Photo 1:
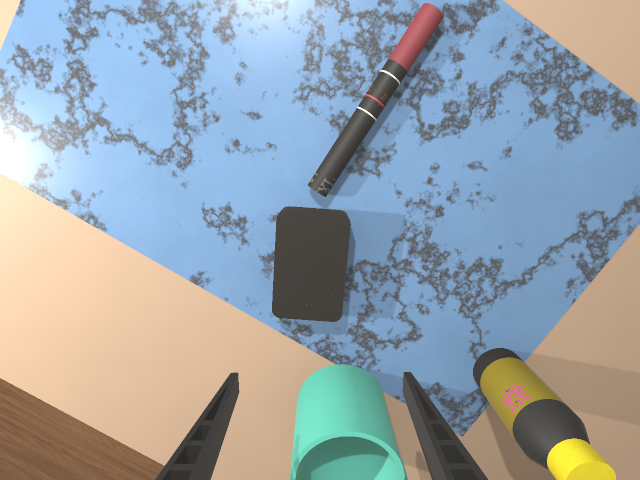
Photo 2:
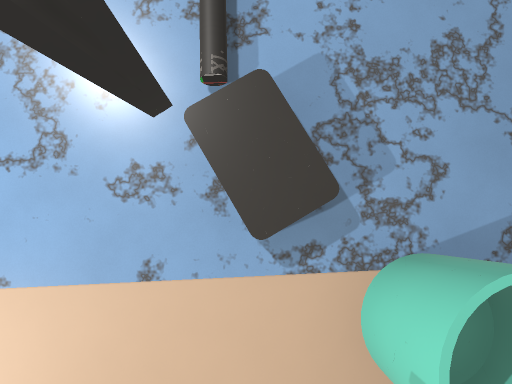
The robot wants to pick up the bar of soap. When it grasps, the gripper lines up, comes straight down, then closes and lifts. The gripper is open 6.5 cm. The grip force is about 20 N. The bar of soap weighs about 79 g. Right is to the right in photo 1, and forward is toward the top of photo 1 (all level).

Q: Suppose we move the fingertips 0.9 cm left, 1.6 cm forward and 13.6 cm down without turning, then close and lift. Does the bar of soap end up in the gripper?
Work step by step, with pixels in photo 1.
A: Open fingertips: (264, 253) and (351, 253)
Their height above the table: 1.2 cm
Way in: clear.
The fingers overlap it by 1.2 cm from their tips.
Width at the pads: 5.2 cm
Once gripped, the pads press on it head-on.
Weight: about 79 g
Center of mass: (310, 263), 0.8 cm horizontally from the middle of where it's gripped
The pads can hold that.
Answer: Yes

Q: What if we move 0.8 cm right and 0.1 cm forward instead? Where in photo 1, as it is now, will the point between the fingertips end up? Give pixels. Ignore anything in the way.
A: (340, 379)

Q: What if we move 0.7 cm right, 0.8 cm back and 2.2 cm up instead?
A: (341, 439)
